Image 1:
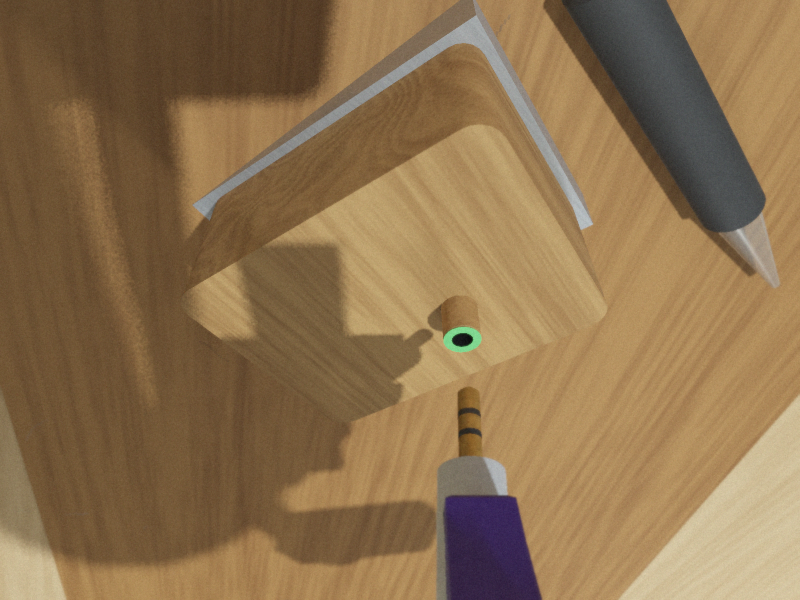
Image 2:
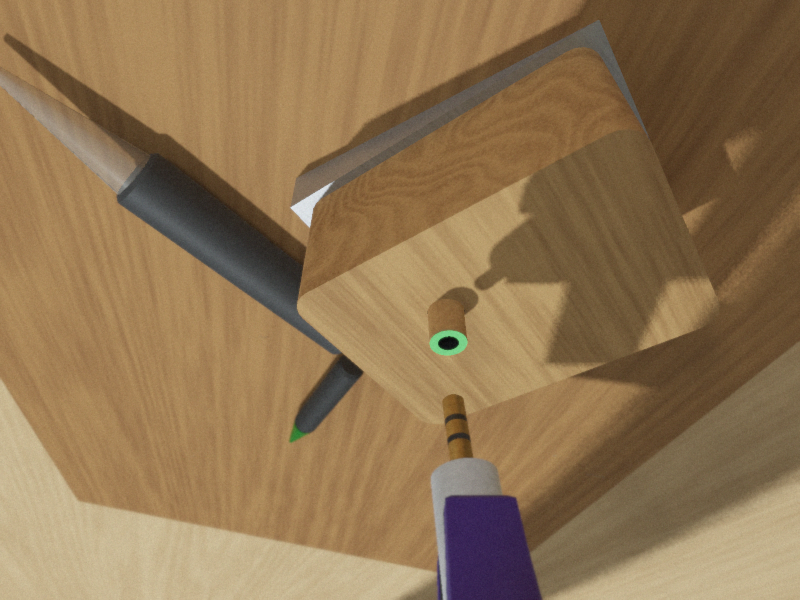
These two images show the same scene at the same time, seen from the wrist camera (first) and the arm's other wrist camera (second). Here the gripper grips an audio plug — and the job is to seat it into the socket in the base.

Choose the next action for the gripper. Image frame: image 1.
Tilt the audio plug's tail end 3° right, pivoting on its tip. Shift the audio plug 1 mm away from the camera. Then guide it straight in.
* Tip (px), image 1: [468, 391]
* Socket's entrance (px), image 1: [462, 339]
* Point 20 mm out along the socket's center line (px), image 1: [472, 440]
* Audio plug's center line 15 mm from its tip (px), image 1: [471, 479]
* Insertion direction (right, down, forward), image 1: [0.00, -0.70, 0.71]
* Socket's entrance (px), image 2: [448, 343]
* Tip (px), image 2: [452, 398]
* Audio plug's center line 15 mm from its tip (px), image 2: [465, 482]
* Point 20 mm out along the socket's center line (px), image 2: [456, 443]
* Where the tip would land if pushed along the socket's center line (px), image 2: [448, 345]
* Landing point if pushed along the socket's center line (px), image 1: [462, 337]
